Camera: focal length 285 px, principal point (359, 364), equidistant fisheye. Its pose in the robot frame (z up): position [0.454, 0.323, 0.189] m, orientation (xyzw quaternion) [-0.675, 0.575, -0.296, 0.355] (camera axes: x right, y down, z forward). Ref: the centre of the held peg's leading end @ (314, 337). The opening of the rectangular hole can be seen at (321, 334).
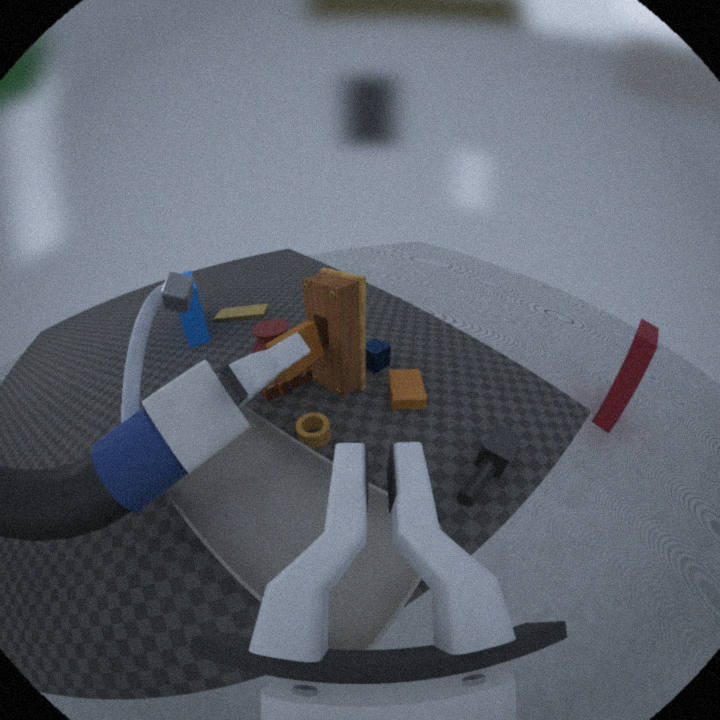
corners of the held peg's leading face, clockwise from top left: (305, 322), (314, 322), (323, 353), (314, 352)
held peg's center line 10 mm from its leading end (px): (307, 342)
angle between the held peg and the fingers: 9°
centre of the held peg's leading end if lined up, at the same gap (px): (318, 336)
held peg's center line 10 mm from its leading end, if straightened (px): (306, 342)
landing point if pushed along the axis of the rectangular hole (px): (318, 336)
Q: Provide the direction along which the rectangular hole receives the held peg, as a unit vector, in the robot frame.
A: [0.86, -0.51, 0.00]
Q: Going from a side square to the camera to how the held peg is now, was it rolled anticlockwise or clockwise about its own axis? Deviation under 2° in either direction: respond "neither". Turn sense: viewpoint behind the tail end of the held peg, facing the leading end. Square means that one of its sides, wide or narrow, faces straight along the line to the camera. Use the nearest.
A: clockwise
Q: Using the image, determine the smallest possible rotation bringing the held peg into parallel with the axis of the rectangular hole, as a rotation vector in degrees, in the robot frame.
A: [0, 0, -7]
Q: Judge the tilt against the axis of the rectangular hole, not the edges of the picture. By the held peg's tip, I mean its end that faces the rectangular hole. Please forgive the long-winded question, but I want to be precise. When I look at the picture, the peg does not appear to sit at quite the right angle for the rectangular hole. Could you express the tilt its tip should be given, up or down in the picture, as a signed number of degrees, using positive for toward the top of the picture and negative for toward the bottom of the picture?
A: -4°
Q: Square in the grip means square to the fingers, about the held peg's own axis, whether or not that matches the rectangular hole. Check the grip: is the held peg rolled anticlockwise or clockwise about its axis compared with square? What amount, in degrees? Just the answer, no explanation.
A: 29° clockwise
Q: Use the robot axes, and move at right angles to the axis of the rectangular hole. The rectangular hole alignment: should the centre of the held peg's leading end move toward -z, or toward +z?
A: +z
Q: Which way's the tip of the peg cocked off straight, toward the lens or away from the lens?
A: Away
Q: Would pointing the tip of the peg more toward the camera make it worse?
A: No
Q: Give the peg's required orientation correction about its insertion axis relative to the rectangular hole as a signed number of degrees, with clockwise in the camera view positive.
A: 14°
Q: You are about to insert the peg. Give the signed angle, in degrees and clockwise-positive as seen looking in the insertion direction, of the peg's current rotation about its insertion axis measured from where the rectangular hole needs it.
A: -14°
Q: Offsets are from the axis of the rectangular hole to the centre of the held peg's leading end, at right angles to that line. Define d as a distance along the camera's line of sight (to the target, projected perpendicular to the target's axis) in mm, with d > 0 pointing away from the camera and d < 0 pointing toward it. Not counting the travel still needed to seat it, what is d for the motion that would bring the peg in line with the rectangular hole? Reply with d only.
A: -6.8
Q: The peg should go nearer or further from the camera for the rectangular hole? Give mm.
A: Nearer, 6.8 mm.
